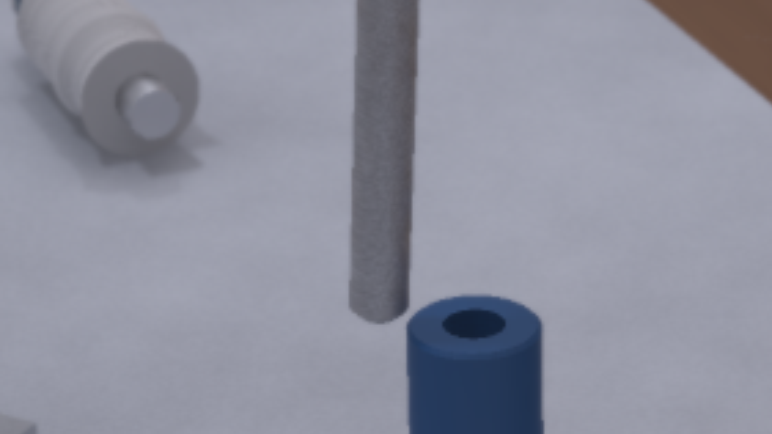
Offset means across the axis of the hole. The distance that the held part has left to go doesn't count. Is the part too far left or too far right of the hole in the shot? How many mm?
Left, 7.9 mm
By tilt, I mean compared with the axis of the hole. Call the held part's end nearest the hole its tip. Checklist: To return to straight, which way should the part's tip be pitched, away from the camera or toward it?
The tip should be pitched 3° toward the camera.
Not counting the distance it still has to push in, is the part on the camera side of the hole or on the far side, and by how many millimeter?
On the camera side, 0.8 mm.
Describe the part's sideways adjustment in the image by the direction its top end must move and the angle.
Left, 3°
